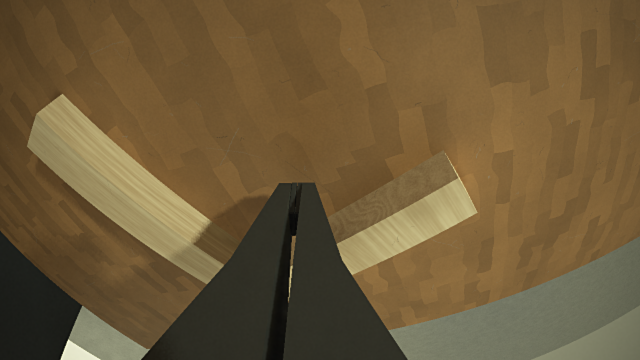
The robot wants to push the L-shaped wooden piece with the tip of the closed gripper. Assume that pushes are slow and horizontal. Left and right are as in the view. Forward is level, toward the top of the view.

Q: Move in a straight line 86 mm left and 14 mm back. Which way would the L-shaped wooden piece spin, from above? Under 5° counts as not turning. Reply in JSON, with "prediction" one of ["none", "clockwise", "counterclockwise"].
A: {"prediction": "counterclockwise"}
